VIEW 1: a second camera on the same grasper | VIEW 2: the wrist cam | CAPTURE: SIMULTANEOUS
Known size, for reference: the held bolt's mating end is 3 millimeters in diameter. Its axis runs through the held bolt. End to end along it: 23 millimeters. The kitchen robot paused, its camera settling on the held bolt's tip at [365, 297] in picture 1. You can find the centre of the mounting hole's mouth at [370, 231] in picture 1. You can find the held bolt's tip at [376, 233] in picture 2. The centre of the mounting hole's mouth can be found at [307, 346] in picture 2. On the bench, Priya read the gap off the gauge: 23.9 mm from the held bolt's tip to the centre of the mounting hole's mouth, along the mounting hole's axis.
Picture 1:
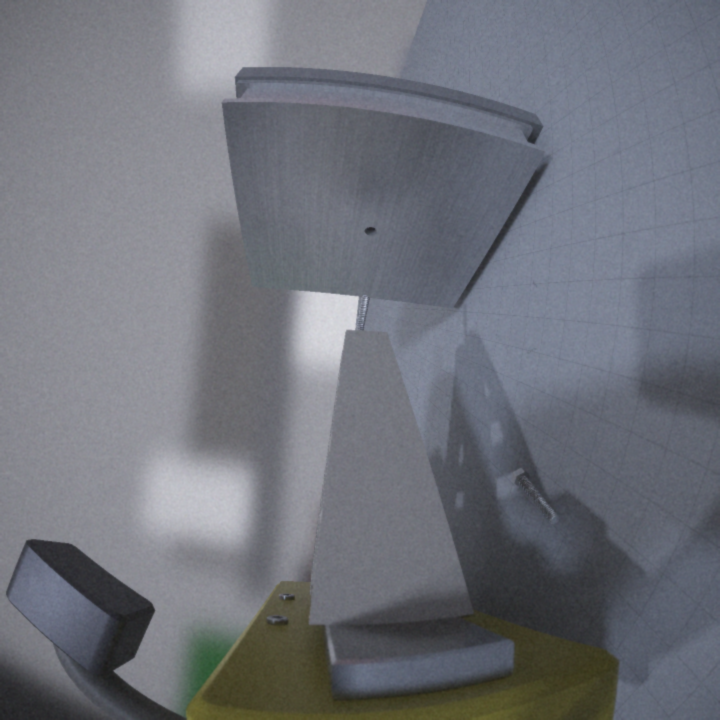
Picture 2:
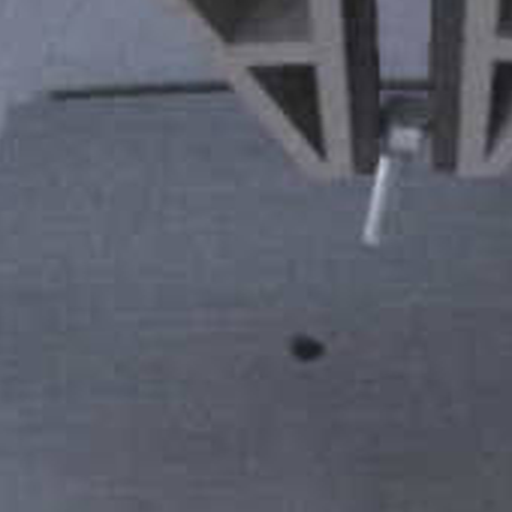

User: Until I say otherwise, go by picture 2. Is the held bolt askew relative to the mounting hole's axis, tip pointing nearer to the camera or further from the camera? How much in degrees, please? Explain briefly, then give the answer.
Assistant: If it were straight, the held bolt would be seen about 37° from end-on
It's seen about 31° from end-on
Its back end leans 37 - 31 = 6° nearer to the camera, so its tip points further from the camera
Answer: 6° further

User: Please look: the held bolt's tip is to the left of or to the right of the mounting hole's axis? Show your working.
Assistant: Tip at [376, 233], mounting hole at [307, 346]
Gap along the axis ≈ 23.9 mm
Pushed straight in, it lands at [374, 343]
Its miss has a component of 66.3 px to the right
Scale that way ≈ 7.66 px/mm
Offset = 66.3 / 7.66 = 8.7 mm
Answer: Right

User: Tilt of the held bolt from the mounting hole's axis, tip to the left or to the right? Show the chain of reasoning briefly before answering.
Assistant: Tip at [376, 233]
20 mm back along its center line: [401, 132]
If it were straight, that would be at [380, 112]
The difference has a component of 20.5 px to the right
At about 10.33 px/mm, that's 20.5 / 10.33 = 2.0 mm
Its back end leans asin(2.0 / 20) = 6° that way, so its tip points to the left
Answer: Left
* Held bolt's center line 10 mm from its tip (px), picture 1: [360, 322]
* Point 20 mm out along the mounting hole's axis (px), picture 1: [368, 273]
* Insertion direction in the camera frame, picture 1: [0.05, -0.91, 0.42]
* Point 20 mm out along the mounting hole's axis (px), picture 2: [300, 256]
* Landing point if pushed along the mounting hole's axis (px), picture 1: [368, 246]
